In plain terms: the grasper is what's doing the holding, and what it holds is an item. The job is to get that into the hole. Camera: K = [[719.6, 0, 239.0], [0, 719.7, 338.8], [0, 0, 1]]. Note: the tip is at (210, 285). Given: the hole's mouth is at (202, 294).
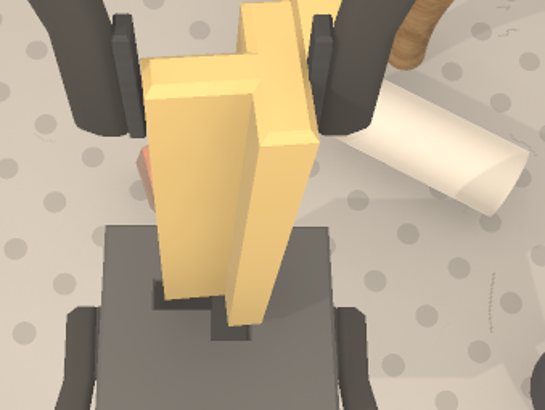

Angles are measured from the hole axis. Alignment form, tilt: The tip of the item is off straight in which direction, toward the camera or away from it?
The tip is off straight by 4° away from the camera.
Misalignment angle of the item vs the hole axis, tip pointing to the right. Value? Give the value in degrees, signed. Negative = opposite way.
-1
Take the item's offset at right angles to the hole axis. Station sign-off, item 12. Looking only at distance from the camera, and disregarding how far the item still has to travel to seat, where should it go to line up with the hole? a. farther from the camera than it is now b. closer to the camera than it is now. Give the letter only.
b
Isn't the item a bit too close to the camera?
No
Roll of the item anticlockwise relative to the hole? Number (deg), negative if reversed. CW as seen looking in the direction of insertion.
6
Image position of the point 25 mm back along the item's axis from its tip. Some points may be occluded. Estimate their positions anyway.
(213, 241)
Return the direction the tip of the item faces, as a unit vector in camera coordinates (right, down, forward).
[-0.07, 0.27, 0.96]
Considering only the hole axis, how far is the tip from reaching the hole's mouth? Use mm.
3.5 mm
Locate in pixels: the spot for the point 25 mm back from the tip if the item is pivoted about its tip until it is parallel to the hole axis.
(210, 234)
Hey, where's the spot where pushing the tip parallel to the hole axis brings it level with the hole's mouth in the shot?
(210, 291)
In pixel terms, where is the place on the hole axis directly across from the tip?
(201, 288)
